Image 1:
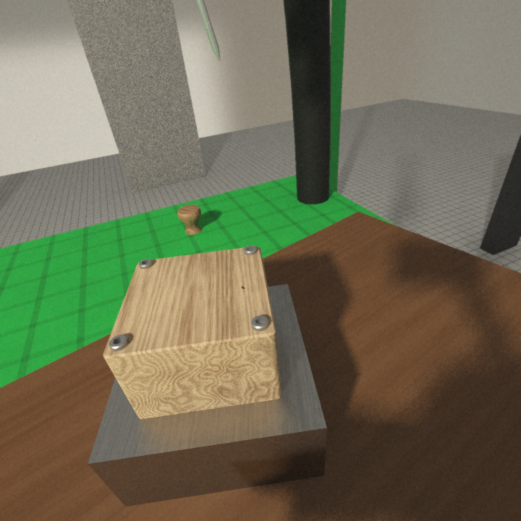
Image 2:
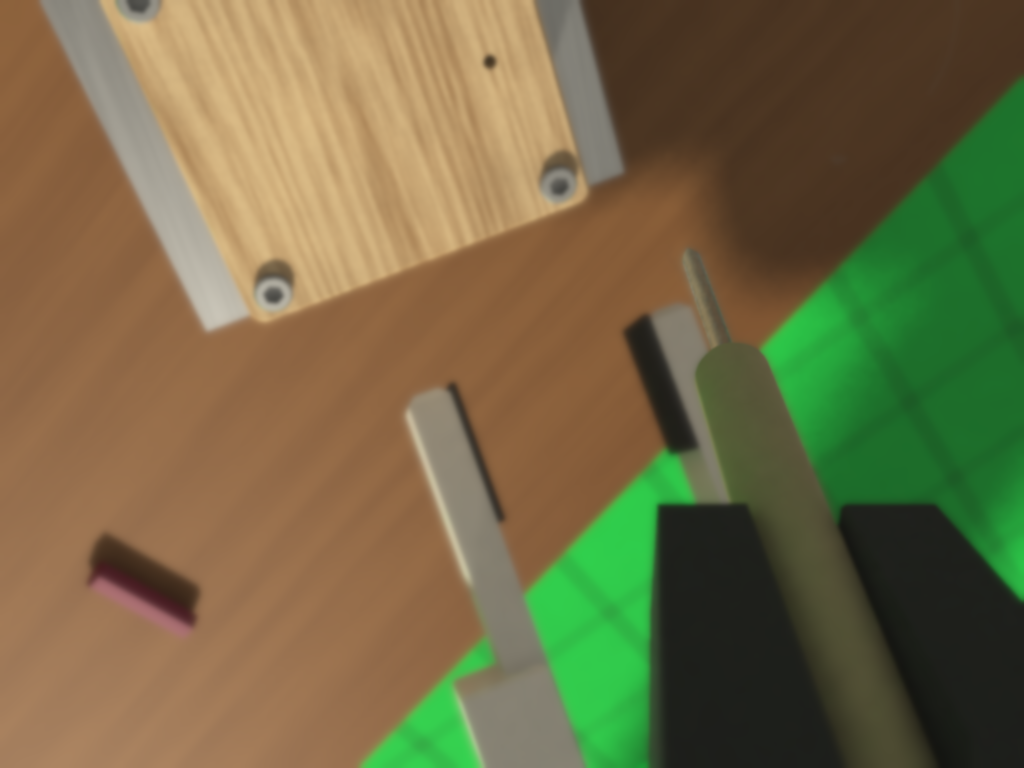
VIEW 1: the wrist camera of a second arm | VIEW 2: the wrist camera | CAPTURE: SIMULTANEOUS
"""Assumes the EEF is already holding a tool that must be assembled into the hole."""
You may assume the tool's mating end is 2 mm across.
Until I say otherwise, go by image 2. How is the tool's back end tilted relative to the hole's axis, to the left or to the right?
Left

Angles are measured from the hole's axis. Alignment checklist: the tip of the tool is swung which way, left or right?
right

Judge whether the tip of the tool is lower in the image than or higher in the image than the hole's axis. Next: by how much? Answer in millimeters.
0 mm

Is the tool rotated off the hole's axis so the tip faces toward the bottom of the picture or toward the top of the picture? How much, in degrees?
Down, 1°

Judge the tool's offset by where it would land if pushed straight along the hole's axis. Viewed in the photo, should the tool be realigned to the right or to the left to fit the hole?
Left

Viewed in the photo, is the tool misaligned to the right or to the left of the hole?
Right
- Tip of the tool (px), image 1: [219, 60]
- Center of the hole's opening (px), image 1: [243, 286]
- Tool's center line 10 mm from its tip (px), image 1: [206, 19]
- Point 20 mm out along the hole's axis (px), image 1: [237, 248]
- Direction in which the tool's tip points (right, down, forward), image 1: [0.30, 0.81, 0.50]
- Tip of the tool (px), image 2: [687, 248]
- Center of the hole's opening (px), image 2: [490, 62]
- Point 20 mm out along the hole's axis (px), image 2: [518, 94]
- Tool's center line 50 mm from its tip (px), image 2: [782, 517]
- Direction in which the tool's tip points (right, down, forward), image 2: [0.00, -0.47, 0.88]
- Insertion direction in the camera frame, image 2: [-0.23, -0.47, 0.85]
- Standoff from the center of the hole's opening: 84 mm
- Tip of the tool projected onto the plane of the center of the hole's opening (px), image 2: [509, 58]
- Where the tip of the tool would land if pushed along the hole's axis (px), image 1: [251, 286]
